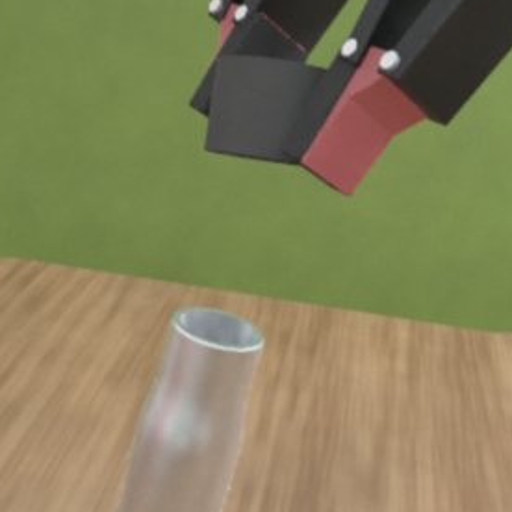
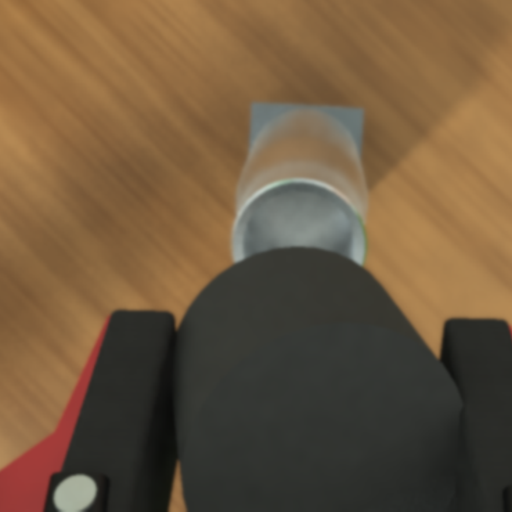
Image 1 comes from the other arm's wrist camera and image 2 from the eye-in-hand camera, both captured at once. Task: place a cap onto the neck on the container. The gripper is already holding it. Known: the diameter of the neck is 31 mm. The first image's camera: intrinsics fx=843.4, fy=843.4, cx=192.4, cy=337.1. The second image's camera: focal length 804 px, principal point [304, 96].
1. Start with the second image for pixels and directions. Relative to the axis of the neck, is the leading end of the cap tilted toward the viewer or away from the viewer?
toward

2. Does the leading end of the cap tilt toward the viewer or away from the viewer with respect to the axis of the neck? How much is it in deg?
toward, 2°

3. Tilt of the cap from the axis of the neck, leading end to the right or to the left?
left

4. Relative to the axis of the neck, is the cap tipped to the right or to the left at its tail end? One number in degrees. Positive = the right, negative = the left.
13

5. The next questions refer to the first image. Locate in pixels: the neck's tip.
[218, 327]

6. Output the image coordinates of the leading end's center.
[265, 159]

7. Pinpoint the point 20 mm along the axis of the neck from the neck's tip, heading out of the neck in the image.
[234, 270]

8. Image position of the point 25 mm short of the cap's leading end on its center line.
[279, 73]

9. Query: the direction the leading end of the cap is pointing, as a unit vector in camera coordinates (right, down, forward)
[-0.15, 0.97, 0.19]

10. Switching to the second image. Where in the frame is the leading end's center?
[288, 357]

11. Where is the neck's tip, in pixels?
[298, 246]

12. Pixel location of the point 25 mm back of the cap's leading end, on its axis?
[327, 454]

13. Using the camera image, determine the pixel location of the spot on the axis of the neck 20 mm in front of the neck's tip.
[296, 277]

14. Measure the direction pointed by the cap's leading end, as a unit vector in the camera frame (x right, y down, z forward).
[-0.21, -0.18, 0.96]

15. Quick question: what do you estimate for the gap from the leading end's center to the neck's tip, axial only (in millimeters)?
55.8 mm

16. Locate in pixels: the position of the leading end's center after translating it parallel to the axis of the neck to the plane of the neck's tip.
[297, 246]

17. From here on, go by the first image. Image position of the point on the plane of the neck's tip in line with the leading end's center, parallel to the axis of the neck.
[219, 327]
